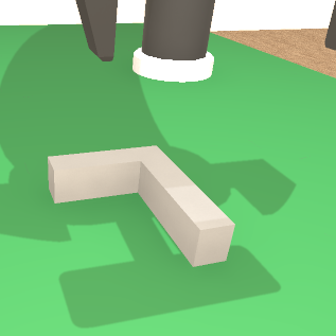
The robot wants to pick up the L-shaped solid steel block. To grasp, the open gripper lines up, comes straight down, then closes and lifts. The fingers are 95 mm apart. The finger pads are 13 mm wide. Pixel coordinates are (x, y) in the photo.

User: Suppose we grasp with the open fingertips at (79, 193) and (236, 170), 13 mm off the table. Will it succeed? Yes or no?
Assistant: Yes
